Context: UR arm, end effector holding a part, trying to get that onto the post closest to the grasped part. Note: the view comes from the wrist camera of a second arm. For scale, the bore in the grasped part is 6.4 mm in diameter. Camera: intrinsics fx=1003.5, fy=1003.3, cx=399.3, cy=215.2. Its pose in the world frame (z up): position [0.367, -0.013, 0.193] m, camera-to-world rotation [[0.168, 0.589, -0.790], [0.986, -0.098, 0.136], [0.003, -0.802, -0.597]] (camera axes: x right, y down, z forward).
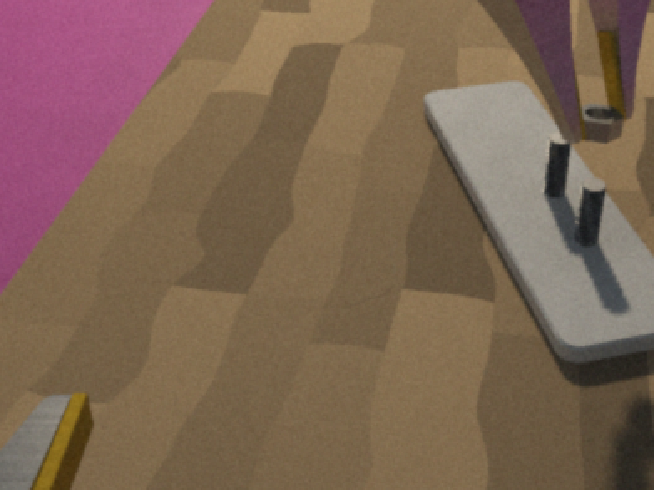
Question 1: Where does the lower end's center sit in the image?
(596, 133)

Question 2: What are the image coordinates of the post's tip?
(594, 184)

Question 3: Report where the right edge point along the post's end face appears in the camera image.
(606, 185)

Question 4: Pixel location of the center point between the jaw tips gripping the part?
(598, 129)

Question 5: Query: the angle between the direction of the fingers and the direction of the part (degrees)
17 degrees

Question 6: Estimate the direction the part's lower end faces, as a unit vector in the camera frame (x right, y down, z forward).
[-0.03, 0.85, 0.52]

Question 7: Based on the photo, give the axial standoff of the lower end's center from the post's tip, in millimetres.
14.0 mm

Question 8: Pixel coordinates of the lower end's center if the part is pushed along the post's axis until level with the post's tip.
(589, 183)

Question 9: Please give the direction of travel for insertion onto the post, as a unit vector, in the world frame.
[0.00, 0.00, -1.00]

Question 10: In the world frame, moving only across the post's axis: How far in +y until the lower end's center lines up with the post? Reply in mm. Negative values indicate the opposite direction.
1.1

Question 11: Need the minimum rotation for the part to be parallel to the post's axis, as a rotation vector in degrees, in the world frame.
[3, 5, 0]
